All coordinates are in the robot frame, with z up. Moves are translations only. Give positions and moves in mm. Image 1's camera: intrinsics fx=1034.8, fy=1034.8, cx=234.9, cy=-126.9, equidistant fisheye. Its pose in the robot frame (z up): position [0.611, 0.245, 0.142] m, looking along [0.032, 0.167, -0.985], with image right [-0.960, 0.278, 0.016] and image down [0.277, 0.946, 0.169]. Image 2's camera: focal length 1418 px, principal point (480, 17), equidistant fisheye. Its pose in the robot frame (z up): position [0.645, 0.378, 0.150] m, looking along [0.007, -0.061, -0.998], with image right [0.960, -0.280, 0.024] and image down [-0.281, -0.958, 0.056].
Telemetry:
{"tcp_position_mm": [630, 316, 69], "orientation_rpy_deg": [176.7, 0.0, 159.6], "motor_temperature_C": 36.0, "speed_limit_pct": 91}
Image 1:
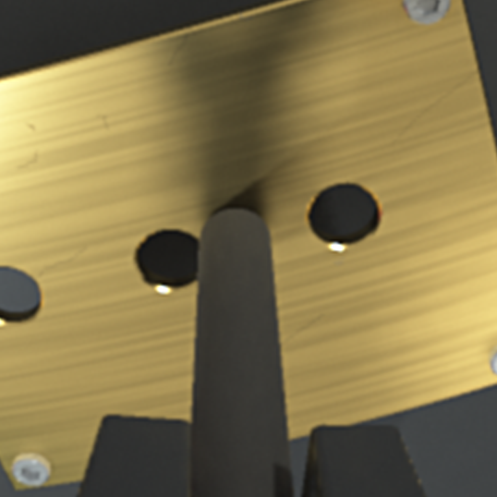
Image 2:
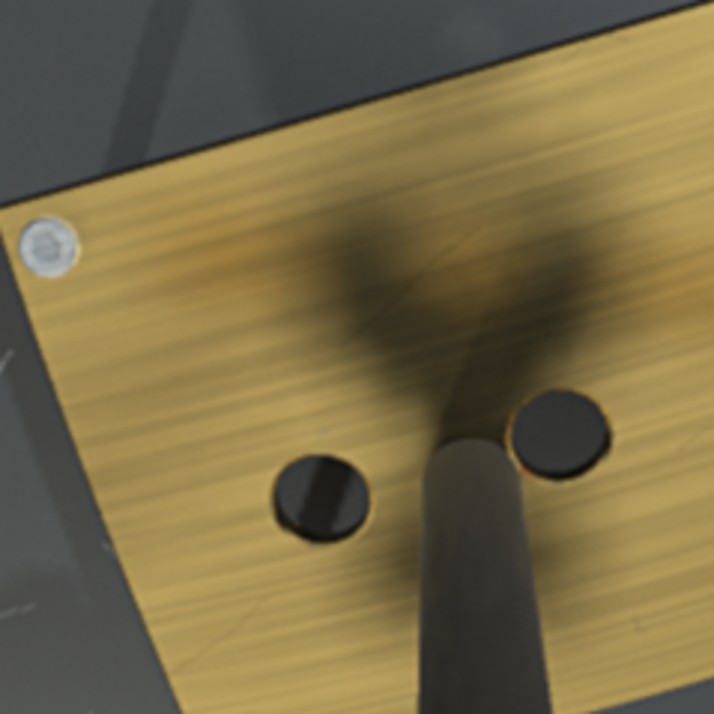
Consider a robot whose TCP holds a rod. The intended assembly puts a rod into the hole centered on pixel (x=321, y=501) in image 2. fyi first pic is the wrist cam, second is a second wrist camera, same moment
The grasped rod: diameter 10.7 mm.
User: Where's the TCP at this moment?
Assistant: [630, 316, 69]
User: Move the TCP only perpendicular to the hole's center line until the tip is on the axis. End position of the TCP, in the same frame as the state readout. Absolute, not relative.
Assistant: [613, 318, 69]
